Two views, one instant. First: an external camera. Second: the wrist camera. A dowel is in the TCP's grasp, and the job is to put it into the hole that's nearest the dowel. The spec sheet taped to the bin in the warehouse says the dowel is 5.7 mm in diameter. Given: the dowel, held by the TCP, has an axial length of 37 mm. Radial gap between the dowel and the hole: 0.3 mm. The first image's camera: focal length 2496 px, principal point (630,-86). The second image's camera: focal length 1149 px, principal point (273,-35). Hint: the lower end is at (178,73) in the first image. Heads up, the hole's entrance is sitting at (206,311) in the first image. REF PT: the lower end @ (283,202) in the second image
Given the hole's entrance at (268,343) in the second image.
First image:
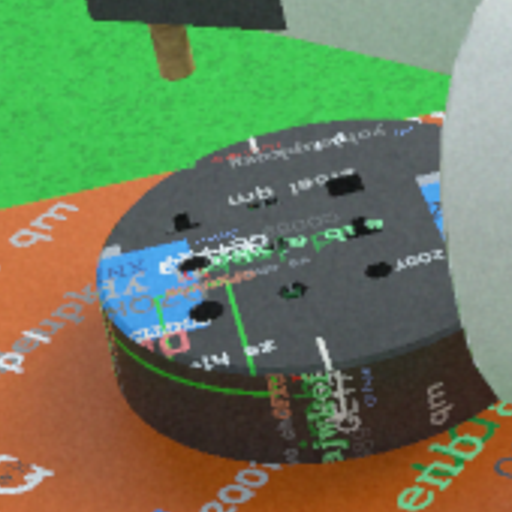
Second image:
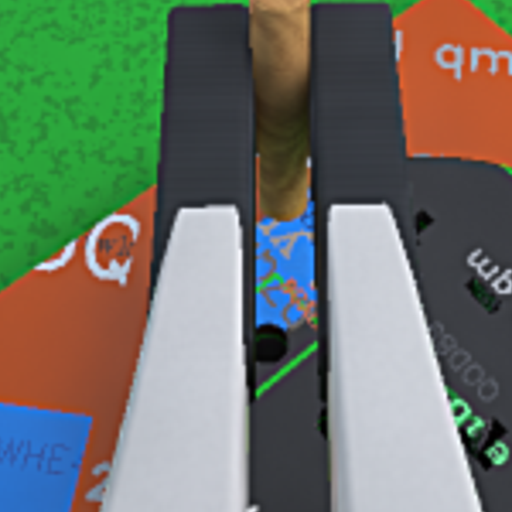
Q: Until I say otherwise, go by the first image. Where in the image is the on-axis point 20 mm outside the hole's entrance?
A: (187,211)
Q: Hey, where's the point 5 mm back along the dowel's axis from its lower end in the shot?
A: (171,46)
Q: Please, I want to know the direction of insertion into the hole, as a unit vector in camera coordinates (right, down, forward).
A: [0.08, 0.90, 0.44]
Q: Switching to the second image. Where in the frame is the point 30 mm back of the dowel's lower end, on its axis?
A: (280,36)
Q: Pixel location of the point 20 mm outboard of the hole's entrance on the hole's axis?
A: (265,284)
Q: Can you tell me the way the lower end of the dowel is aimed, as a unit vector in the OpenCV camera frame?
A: [0.02, 0.69, 0.72]
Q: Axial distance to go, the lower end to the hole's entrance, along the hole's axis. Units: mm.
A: 45.0 mm
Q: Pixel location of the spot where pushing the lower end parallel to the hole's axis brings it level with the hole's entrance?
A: (286,351)
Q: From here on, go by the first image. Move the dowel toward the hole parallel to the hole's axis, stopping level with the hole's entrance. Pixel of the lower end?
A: (220,303)
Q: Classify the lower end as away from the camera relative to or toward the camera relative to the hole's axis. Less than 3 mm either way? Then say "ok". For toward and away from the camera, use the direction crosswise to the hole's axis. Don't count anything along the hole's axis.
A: ok
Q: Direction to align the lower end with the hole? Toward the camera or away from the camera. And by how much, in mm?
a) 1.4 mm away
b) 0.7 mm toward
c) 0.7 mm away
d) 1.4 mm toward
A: d
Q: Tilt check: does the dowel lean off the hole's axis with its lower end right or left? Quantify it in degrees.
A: Right, 3.0 deg
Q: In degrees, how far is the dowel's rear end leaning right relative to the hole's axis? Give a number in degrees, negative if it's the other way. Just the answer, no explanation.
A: -3.0
